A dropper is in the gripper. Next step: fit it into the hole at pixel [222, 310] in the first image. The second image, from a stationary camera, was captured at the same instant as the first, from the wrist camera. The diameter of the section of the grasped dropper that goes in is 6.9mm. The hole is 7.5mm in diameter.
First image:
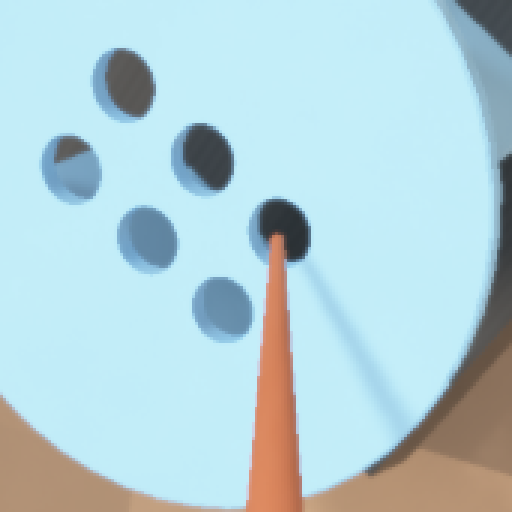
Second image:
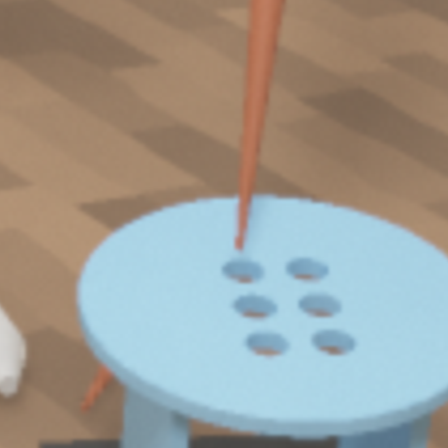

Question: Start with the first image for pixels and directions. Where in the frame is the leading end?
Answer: [277, 239]
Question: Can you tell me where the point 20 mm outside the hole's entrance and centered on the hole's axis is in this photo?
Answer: [150, 361]
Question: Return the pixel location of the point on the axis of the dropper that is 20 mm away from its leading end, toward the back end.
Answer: [276, 367]
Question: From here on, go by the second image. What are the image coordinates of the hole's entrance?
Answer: [307, 269]
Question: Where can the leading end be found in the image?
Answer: [238, 250]
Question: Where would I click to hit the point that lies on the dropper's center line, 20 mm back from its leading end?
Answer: [252, 133]
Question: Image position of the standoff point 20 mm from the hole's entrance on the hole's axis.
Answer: [319, 169]
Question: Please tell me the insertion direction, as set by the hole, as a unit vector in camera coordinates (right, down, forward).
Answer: [-0.12, 0.79, 0.60]
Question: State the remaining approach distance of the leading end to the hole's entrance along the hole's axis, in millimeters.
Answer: 3.7 mm
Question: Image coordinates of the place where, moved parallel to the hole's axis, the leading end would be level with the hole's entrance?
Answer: [237, 268]
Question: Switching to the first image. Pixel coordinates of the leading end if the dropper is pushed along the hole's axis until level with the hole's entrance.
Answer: [289, 231]
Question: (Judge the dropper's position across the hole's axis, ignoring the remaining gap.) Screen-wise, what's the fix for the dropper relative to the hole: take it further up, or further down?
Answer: Take it further down on the screen.
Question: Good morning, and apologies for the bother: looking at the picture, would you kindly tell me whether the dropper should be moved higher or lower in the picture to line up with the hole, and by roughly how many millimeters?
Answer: Lower, by 9.1 mm
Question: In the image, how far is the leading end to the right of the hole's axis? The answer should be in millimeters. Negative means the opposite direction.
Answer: 8.1
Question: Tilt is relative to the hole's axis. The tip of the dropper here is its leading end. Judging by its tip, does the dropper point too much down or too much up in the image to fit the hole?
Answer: up
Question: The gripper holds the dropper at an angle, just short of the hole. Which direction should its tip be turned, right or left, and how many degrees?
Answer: Right, 18 degrees
